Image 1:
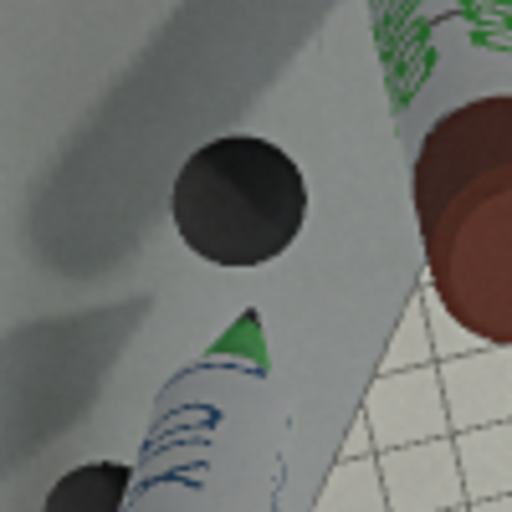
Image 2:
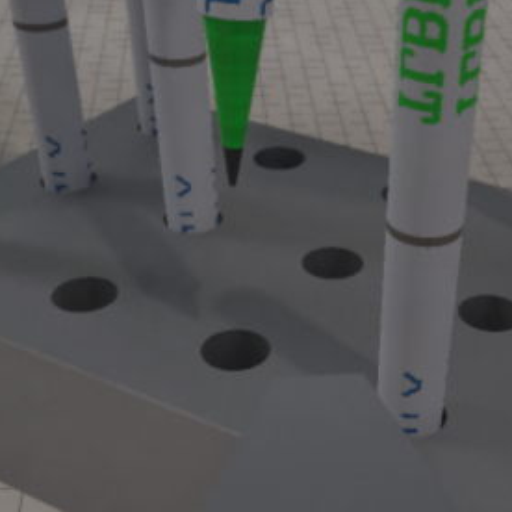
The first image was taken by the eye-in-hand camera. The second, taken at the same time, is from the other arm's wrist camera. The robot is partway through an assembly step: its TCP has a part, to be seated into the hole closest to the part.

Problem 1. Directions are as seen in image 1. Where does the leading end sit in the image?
(251, 314)
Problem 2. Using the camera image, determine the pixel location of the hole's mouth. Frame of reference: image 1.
(239, 202)
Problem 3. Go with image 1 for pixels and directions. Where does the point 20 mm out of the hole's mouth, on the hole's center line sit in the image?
(246, 284)
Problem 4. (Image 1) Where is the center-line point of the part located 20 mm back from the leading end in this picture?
(227, 403)
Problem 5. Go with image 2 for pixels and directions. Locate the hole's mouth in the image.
(235, 349)
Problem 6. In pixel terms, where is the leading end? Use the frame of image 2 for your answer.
(232, 185)
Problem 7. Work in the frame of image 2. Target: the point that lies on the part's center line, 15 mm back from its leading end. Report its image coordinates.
(234, 80)
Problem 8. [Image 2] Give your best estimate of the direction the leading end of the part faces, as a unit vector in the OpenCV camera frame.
[-0.08, 0.82, 0.56]
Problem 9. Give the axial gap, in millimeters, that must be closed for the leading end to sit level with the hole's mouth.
29.8 mm
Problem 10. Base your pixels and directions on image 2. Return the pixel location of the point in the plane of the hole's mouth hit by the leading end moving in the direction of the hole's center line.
(242, 350)
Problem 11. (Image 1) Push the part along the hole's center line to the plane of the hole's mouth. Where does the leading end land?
(239, 189)
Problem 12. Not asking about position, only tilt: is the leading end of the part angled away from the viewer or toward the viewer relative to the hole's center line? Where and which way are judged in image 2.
toward
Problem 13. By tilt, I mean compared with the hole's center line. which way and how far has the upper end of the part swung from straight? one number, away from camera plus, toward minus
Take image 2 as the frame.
+6°
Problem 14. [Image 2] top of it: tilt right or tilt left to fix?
left
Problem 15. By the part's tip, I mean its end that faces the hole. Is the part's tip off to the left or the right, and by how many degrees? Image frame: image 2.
The left, 4°
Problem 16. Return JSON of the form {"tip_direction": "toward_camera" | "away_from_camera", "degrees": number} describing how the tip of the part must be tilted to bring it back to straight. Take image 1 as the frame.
{"tip_direction": "toward_camera", "degrees": 3}
